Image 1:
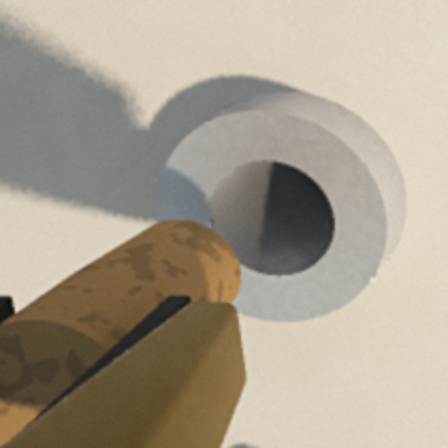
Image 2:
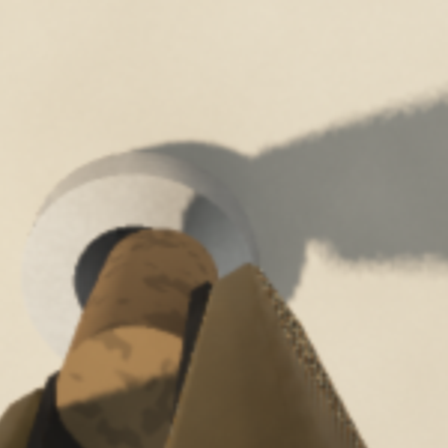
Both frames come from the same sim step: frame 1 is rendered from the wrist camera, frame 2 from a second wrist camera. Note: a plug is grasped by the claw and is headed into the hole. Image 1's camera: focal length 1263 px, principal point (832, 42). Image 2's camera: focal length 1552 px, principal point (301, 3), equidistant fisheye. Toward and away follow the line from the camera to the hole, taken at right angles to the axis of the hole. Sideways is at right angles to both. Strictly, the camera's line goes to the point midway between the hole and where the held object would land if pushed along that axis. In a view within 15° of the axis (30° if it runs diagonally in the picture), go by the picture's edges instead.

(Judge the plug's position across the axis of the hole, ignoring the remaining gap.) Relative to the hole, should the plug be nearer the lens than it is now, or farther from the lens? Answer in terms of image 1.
Nearer
